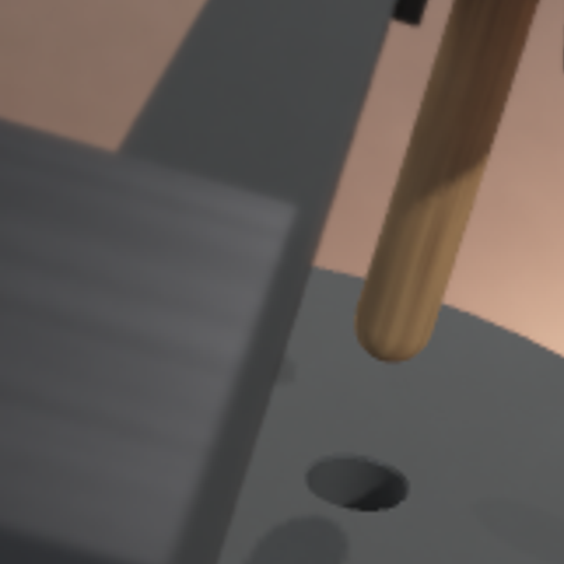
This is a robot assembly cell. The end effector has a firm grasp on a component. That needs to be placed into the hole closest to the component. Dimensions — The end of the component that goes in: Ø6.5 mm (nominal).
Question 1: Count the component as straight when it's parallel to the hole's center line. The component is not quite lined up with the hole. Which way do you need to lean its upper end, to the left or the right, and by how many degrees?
To the left, 6°
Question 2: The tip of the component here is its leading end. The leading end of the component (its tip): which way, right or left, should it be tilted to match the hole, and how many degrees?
Right, 6°
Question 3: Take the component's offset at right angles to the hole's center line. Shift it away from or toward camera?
Toward
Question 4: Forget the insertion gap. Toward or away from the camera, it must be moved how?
Toward the camera
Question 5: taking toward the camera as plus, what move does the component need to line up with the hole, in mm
+6 mm
